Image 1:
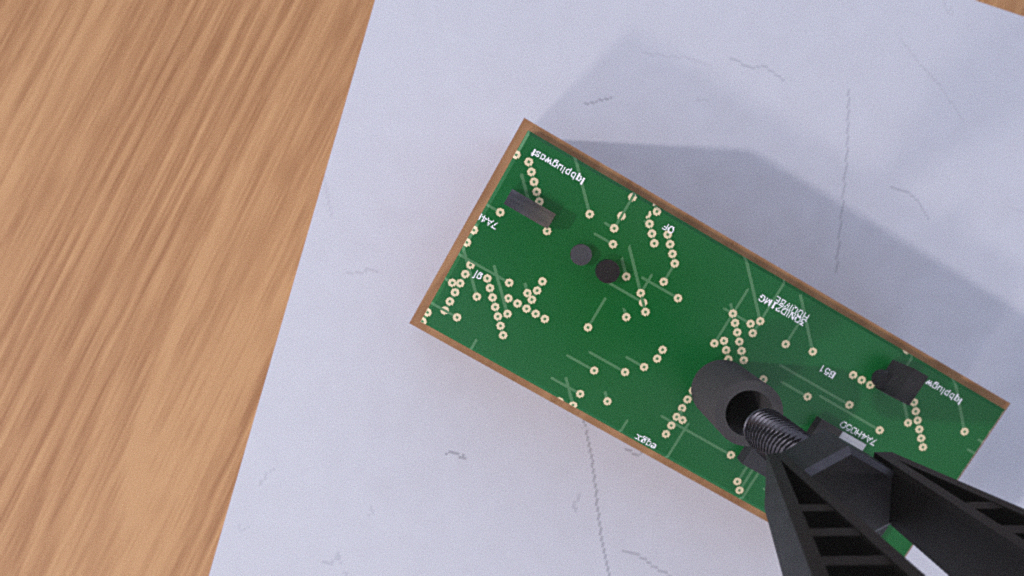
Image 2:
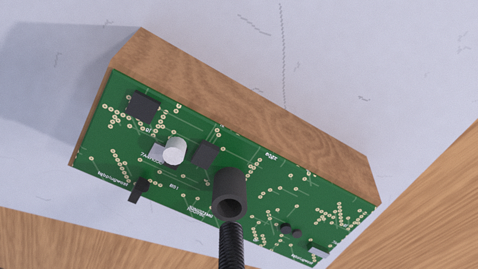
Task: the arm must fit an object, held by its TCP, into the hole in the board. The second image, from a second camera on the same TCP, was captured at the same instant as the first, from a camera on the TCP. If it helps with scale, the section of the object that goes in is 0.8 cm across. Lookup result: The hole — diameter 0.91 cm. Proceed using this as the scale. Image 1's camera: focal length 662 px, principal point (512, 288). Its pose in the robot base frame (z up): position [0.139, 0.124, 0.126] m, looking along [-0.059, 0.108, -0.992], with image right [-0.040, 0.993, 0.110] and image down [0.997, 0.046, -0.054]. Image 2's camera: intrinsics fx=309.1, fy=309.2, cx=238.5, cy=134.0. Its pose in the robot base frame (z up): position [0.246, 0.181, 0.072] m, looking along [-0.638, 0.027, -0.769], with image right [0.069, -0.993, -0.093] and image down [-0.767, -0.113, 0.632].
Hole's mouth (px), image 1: (749, 413)
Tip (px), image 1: (764, 428)
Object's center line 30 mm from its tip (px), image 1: (848, 500)
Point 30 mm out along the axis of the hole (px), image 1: (823, 478)
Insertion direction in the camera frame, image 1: [-0.01, -0.13, 0.99]
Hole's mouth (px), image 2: (229, 208)
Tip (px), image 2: (231, 228)
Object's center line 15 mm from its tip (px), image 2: (231, 268)
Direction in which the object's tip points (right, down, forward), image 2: [-0.03, -0.51, 0.86]
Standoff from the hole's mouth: 9.4 mm
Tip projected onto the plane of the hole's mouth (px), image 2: (231, 208)
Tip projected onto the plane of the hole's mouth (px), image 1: (745, 412)
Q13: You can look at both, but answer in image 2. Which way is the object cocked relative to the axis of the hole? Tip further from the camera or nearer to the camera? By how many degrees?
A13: Nearer, 1°
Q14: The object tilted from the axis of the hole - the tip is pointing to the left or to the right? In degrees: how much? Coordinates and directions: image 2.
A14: Left, 1°
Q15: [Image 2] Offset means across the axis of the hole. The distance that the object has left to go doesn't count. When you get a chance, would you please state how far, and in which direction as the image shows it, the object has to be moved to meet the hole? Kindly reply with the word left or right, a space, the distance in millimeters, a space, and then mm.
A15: left 0.7 mm
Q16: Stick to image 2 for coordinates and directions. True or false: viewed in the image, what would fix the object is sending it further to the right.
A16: False
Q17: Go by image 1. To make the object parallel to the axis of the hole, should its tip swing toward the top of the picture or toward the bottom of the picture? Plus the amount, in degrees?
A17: Up, 1°
